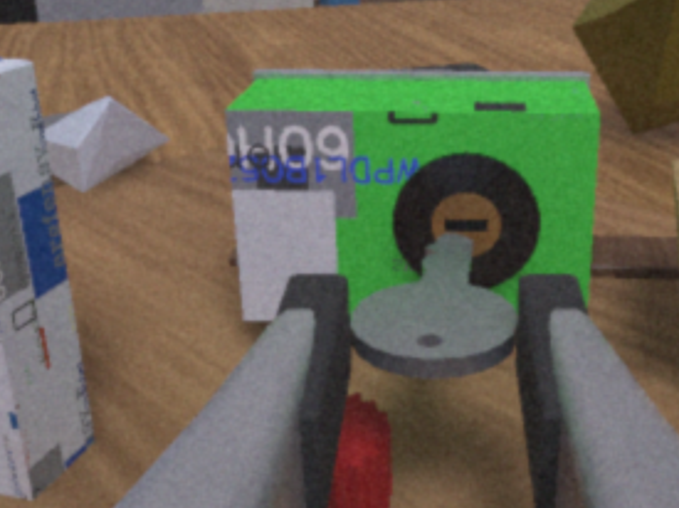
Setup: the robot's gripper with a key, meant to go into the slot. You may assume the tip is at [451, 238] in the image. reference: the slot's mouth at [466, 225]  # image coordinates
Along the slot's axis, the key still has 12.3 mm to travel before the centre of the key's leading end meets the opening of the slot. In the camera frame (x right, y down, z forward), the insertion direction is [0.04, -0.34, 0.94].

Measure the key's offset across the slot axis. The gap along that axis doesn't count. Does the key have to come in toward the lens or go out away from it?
out

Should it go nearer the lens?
No

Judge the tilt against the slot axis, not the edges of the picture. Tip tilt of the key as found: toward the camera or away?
As found, the tip is tilted 1.7° away from the camera.

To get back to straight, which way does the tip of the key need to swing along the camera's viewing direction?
Toward the camera

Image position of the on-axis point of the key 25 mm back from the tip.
[440, 293]

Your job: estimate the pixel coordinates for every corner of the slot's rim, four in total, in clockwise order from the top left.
[444, 218], [488, 219], [488, 231], [444, 231]

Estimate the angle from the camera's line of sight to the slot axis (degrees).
22.8 degrees

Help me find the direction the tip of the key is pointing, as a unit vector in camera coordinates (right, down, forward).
[0.08, -0.31, 0.95]

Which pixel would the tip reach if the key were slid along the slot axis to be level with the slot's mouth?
[453, 215]

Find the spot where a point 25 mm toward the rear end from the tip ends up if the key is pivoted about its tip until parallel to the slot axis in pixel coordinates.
[446, 297]

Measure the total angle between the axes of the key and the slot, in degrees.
2.9 degrees

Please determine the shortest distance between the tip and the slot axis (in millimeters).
3.6 mm
